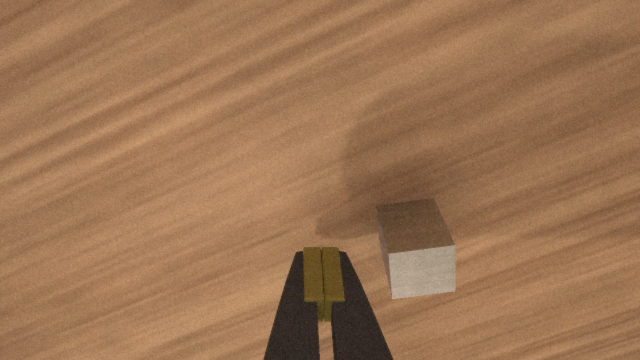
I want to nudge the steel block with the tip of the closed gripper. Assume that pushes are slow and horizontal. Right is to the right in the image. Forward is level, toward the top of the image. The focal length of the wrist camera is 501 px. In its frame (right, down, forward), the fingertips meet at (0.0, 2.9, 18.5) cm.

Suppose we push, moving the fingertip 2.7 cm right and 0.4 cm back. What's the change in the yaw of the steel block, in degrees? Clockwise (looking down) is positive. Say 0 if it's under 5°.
-38
